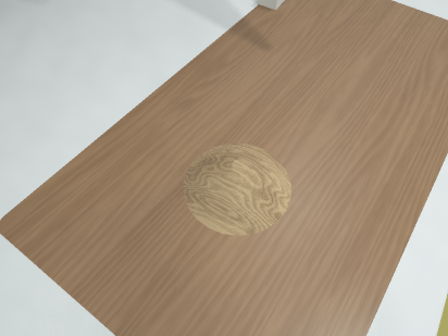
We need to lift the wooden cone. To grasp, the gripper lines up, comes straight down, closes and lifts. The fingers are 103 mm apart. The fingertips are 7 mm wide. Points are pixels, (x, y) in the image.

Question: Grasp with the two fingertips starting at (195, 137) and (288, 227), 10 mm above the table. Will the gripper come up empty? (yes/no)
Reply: yes
